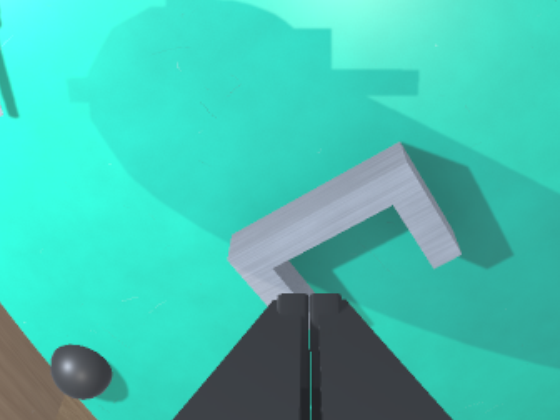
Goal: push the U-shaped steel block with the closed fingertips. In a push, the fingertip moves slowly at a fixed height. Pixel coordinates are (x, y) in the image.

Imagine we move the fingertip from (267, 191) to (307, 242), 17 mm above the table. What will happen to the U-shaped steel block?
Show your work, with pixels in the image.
In the image, it goes mostly down.
The center of mass is at (336, 234).
The push's line passes left of the center of mass.
Pushing down, left of the center of mass, turns it counterclockwise.
Answer: It slides, and turns counterclockwise by about 15° (seen from above).
